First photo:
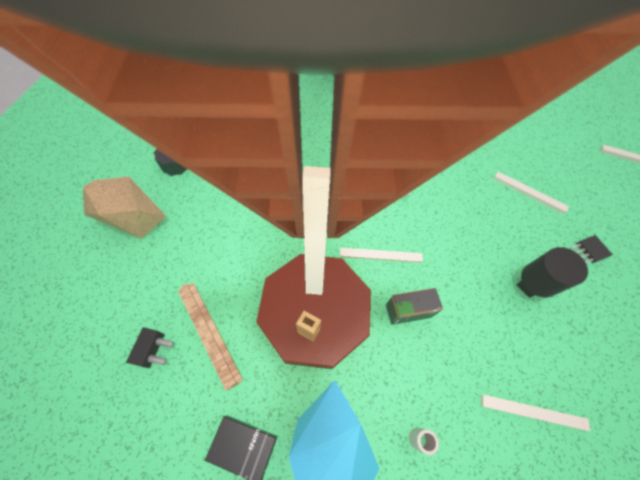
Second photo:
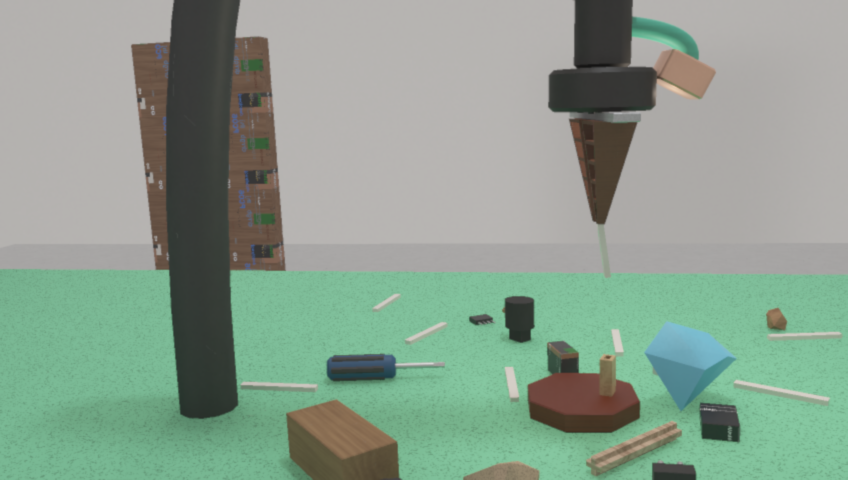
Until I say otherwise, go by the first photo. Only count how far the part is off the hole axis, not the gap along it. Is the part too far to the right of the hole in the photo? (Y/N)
Y

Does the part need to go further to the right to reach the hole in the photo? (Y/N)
N

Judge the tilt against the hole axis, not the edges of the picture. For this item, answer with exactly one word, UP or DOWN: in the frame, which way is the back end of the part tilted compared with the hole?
UP

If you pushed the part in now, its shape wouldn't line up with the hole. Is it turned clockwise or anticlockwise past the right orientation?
It's turned anticlockwise past it.

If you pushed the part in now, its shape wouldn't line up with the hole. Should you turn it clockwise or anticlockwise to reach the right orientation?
Turn it clockwise.

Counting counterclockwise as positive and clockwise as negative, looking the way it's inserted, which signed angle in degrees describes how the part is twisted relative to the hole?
24°
